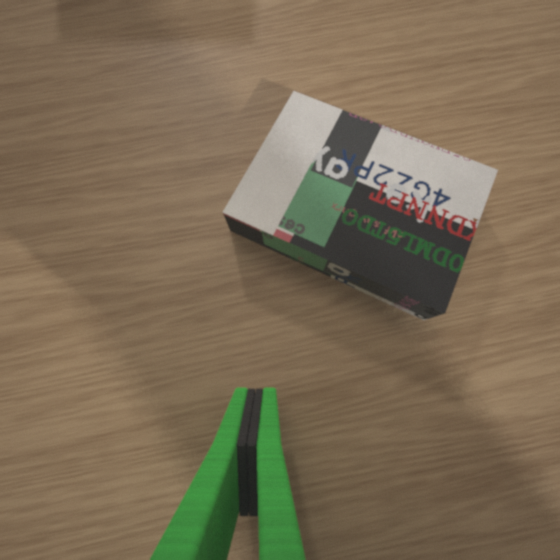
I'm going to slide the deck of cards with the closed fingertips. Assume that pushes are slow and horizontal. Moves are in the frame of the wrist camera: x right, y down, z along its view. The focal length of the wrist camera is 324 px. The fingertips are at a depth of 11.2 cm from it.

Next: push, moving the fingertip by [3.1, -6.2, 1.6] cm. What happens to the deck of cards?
It slides along with almost no turn.
